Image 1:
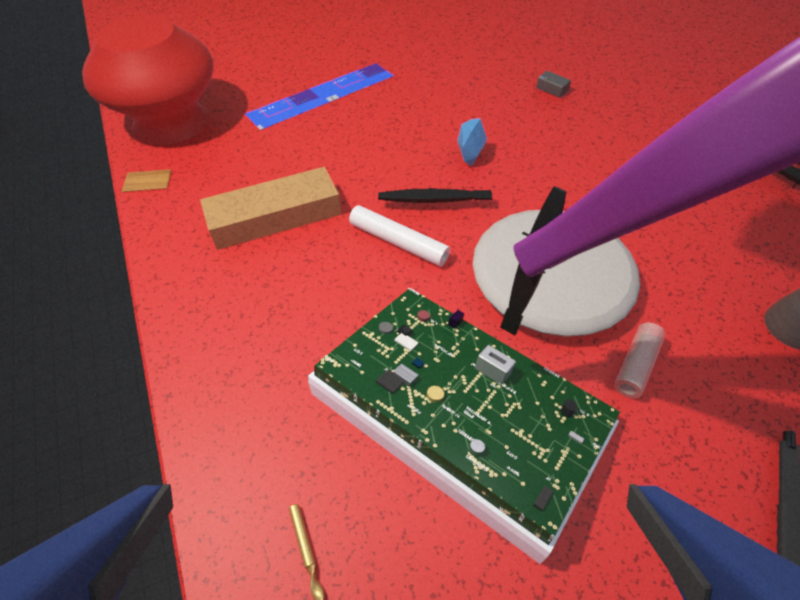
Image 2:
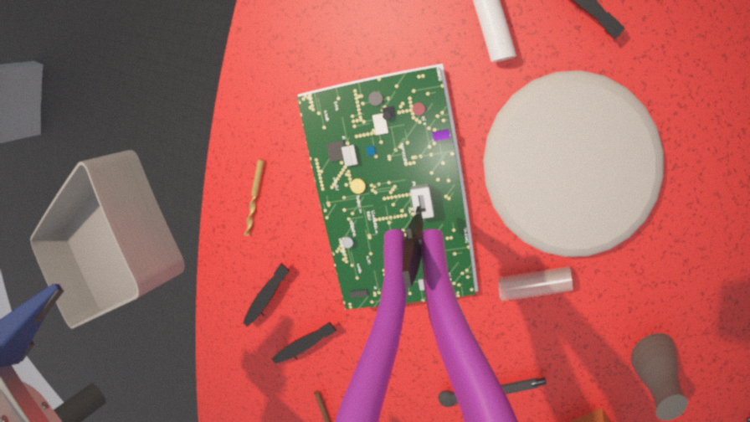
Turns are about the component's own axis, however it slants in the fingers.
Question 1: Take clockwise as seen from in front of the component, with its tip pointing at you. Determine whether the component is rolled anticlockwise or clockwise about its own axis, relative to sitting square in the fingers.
clockwise
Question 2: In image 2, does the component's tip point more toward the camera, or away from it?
away
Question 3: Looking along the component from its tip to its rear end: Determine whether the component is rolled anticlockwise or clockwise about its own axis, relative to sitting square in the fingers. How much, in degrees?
clockwise, 11 degrees
